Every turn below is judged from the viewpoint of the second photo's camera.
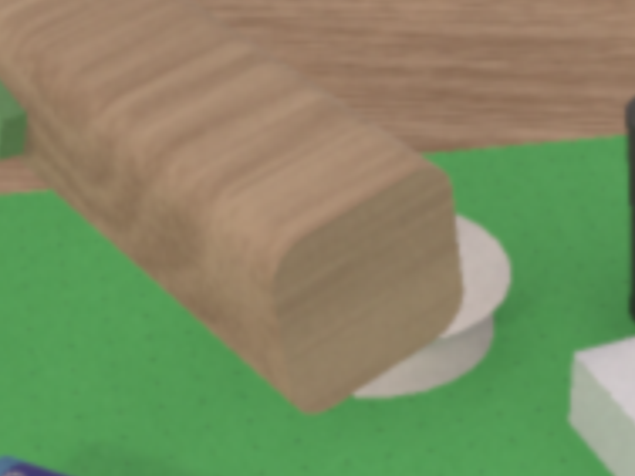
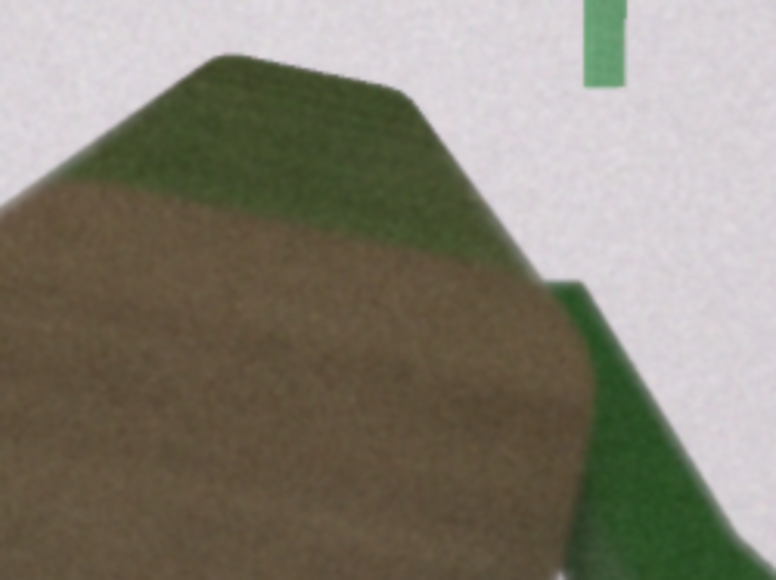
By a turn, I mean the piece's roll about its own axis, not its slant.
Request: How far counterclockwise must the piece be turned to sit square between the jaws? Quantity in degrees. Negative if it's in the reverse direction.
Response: 12.2
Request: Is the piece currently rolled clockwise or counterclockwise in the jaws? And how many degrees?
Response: 12.2° clockwise
